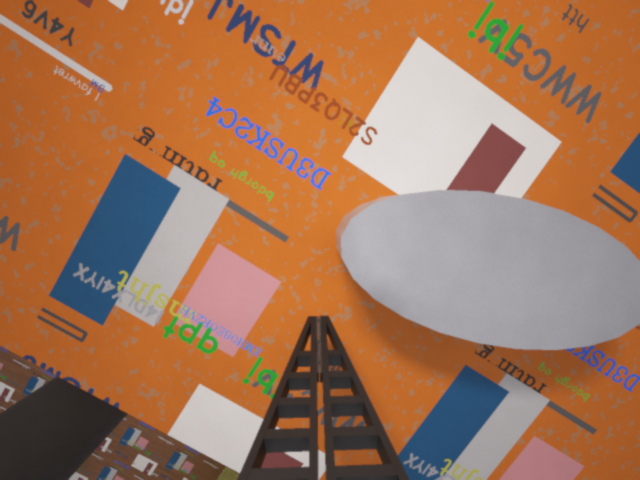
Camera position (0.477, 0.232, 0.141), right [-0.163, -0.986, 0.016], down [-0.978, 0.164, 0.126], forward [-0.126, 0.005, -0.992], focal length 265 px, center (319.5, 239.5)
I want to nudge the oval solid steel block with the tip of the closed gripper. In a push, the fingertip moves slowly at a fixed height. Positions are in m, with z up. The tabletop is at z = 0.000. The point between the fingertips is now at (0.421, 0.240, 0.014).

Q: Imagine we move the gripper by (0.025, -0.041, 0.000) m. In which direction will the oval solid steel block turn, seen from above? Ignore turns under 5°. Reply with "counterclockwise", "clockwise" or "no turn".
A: clockwise
